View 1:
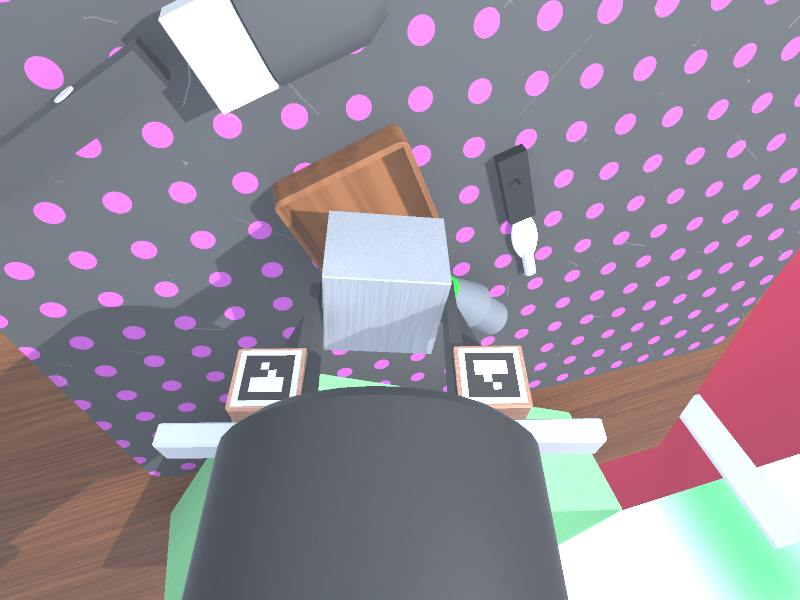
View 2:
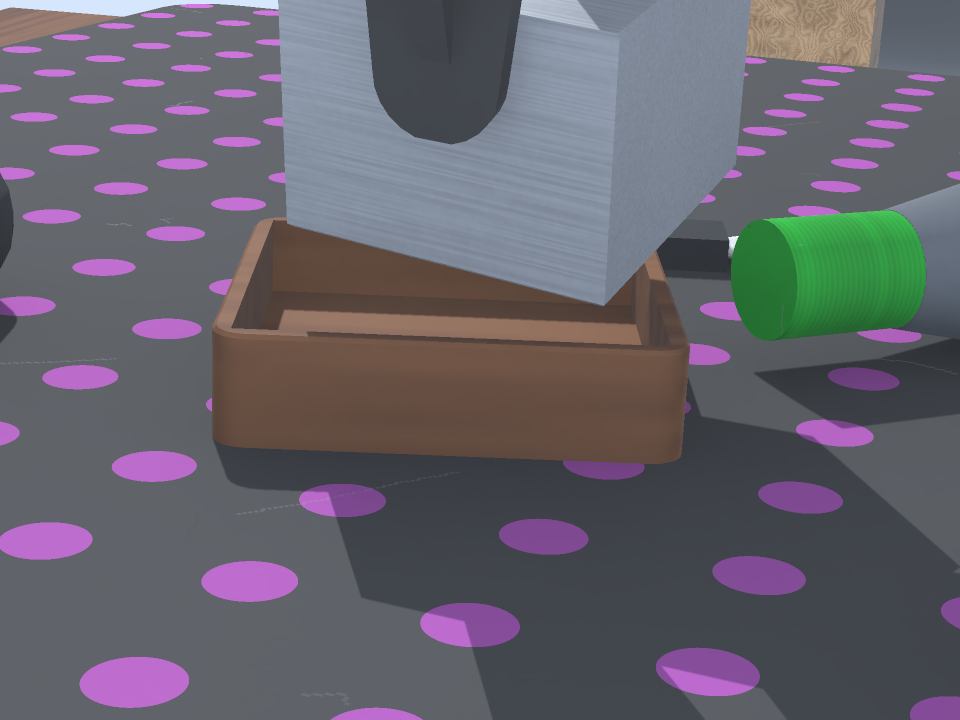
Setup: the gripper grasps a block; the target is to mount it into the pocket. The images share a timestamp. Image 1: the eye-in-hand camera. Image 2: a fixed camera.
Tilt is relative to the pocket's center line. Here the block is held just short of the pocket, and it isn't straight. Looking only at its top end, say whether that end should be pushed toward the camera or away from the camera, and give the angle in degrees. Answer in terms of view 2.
Away from the camera, 13.1°
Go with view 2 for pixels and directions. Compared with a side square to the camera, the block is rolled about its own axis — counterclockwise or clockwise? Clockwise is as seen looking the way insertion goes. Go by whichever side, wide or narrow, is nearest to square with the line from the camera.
clockwise
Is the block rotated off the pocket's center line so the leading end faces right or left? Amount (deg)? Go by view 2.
right, 1.4°
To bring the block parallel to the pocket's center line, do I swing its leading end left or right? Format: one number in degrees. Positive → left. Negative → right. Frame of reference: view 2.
1.4
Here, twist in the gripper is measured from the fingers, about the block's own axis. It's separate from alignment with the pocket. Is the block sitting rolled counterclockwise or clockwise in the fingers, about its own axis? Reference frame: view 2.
clockwise
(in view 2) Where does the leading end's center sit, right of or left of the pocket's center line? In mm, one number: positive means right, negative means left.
6.4
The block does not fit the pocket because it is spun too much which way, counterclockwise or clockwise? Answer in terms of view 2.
clockwise
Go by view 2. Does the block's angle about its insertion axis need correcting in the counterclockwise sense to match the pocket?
Yes.
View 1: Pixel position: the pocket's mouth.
(368, 225)
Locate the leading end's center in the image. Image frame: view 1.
(382, 254)
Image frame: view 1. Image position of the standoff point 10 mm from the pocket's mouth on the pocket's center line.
(374, 244)
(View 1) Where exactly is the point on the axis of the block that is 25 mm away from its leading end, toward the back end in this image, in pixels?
(382, 314)
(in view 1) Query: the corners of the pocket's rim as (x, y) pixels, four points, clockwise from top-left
(279, 207), (403, 146), (442, 240), (340, 288)
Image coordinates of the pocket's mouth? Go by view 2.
(453, 277)
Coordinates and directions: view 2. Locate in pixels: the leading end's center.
(518, 196)
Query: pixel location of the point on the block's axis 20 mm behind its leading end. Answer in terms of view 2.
(524, 12)
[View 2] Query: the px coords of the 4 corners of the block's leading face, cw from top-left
(287, 226), (448, 103), (735, 167), (604, 308)
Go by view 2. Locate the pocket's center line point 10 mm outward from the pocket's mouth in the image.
(457, 183)
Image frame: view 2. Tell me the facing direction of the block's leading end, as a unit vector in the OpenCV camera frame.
[-0.02, 0.86, 0.52]
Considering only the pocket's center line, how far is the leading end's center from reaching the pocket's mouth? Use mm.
8.8 mm
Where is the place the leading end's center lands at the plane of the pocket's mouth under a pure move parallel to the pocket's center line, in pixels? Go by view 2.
(514, 278)
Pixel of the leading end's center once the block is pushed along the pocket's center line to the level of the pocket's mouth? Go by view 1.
(376, 237)
